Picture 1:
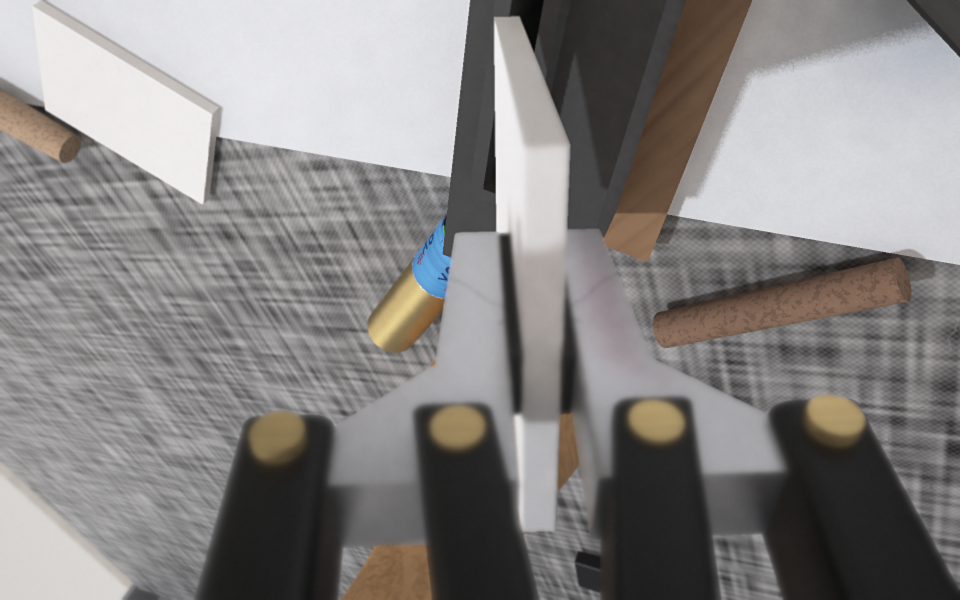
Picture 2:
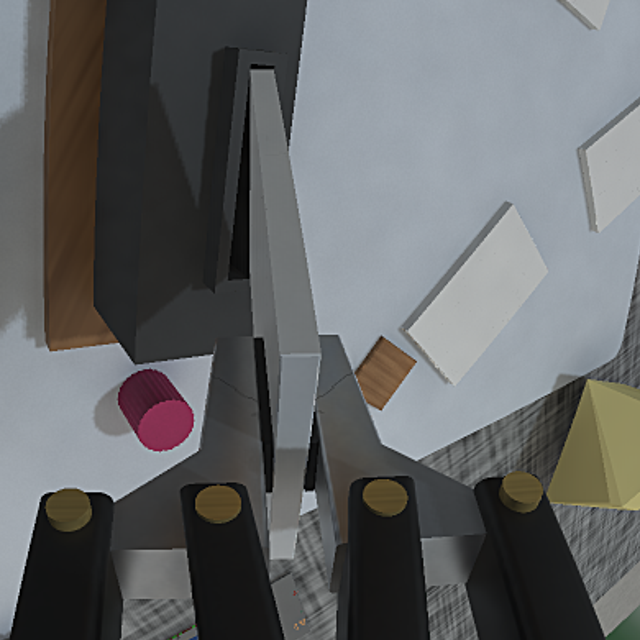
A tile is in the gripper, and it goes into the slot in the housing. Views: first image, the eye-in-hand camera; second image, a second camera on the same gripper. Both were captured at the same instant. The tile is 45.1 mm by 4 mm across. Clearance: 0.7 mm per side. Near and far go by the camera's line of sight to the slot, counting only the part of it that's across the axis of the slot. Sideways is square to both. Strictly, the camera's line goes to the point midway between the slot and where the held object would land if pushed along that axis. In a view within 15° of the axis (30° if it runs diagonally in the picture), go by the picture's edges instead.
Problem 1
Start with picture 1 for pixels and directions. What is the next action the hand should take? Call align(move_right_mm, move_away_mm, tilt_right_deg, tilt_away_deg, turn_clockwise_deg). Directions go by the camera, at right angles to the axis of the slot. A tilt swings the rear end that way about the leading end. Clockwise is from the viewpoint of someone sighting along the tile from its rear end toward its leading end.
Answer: align(-5.1, -0.6, -12, 28, 12)
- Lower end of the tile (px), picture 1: (507, 154)
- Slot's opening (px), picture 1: (511, 97)
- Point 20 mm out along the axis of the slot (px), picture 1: (466, 159)
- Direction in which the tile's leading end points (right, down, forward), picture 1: [-0.02, -0.48, 0.88]
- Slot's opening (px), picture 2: (250, 175)
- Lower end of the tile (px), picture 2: (260, 178)
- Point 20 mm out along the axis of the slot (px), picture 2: (300, 200)
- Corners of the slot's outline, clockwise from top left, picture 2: (250, 63), (274, 66), (249, 278), (227, 280)
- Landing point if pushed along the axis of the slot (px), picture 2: (231, 164)
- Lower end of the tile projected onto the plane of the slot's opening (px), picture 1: (532, 116)
